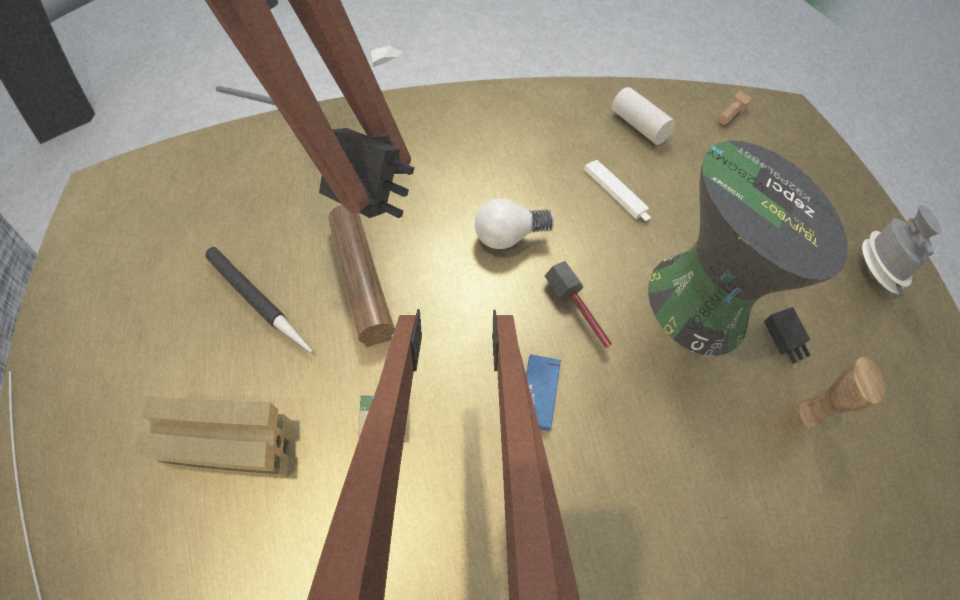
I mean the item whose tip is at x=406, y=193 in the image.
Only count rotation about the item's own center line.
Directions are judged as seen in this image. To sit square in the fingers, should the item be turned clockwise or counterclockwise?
counterclockwise
